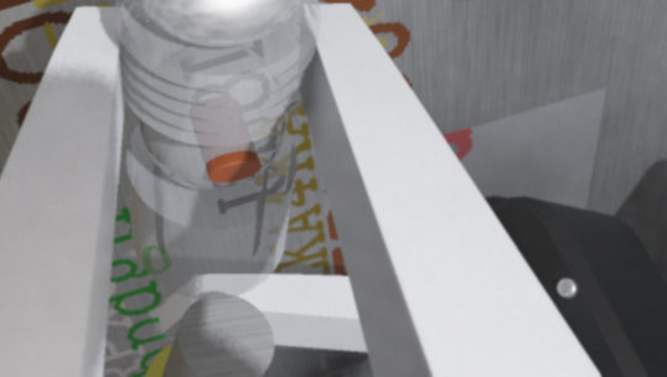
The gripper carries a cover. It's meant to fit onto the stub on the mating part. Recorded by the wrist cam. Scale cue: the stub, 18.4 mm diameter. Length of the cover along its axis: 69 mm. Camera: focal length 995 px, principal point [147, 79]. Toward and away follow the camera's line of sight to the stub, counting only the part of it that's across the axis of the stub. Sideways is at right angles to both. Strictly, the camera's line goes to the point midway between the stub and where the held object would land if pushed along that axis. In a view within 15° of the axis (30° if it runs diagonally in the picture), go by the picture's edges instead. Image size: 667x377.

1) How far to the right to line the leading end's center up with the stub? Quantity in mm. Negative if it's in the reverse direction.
+9.9
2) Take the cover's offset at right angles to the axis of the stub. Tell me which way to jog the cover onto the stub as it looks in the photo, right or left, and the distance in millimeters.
Right, 9.9 millimeters
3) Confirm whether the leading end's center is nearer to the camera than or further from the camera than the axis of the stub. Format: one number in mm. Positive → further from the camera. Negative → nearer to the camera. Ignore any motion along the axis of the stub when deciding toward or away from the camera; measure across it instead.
+7.4
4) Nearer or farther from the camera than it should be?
farther
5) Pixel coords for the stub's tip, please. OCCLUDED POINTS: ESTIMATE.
[226, 338]
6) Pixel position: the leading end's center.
[208, 231]
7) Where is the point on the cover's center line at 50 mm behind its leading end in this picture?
[215, 40]
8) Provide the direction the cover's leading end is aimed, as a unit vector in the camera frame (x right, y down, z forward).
[0.03, 0.65, 0.76]
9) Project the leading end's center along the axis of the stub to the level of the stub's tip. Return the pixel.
[190, 285]
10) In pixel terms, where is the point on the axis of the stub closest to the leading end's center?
[248, 287]
